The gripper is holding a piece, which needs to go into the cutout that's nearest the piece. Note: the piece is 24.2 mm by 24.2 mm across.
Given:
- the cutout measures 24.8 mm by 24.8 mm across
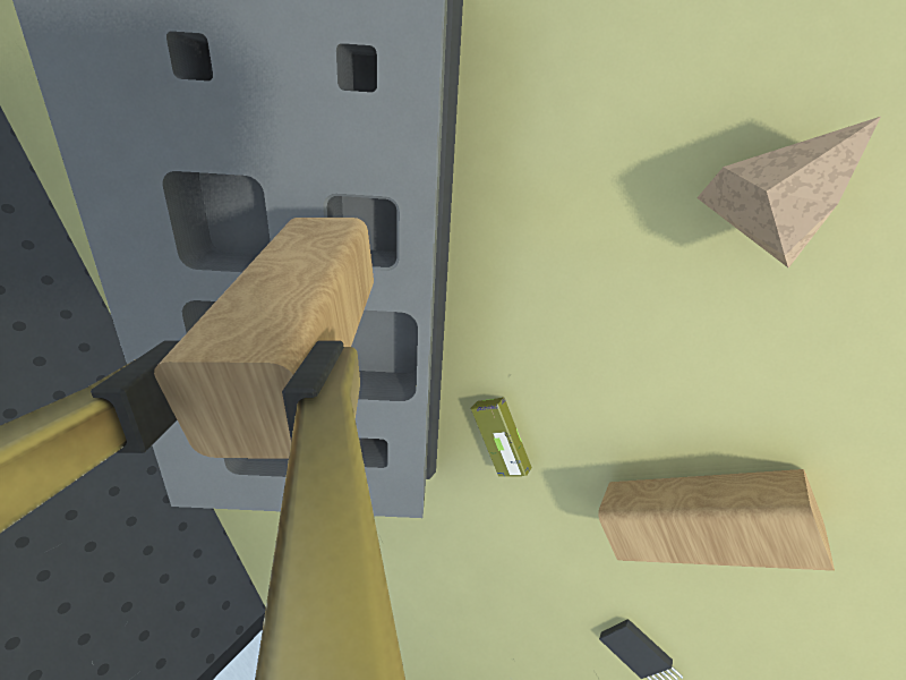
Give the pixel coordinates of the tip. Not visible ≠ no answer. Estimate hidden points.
(332, 255)

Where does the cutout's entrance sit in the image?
(362, 233)

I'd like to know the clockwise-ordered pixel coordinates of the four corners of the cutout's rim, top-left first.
(325, 195), (396, 200), (396, 268), (329, 264)

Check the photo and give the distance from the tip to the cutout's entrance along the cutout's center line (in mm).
24.5

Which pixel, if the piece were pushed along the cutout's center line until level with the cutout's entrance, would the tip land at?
(349, 237)

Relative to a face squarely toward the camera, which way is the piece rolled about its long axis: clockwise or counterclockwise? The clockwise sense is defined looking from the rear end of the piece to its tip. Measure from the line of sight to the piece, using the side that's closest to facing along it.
Counterclockwise

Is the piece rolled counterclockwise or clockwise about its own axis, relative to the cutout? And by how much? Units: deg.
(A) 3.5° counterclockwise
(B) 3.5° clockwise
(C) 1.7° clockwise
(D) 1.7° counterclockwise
A

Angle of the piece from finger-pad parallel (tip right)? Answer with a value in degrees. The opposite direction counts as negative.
1.0

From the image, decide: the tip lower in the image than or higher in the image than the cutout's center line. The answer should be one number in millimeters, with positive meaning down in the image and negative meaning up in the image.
1.3

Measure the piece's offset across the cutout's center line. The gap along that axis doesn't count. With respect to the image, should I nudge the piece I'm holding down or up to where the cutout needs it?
up

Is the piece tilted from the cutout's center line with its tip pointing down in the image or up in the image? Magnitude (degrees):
8.8° up

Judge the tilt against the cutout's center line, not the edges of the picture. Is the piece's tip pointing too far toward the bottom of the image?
No
